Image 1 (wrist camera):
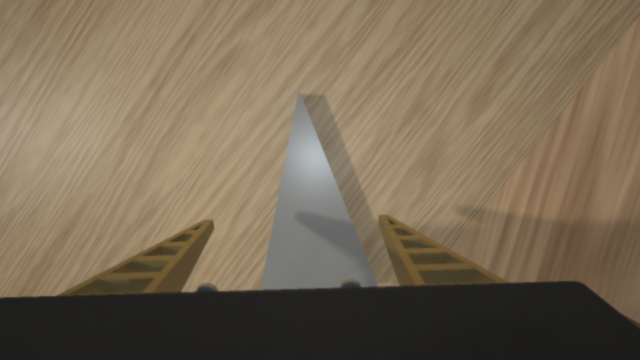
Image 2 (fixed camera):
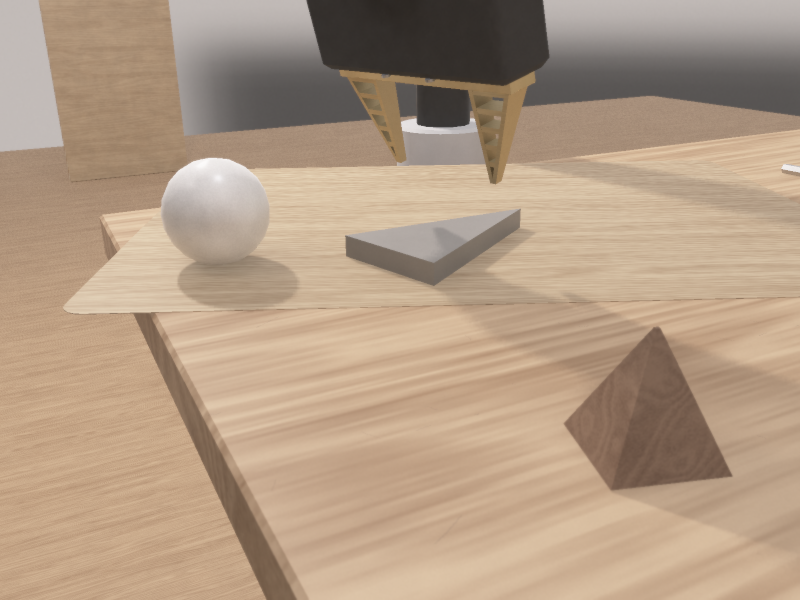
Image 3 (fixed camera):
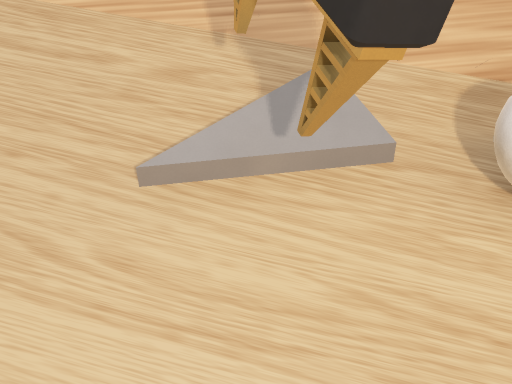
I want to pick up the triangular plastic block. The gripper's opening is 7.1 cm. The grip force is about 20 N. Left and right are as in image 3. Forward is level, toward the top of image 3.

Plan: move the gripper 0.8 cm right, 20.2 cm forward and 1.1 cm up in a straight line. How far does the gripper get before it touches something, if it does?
All the way
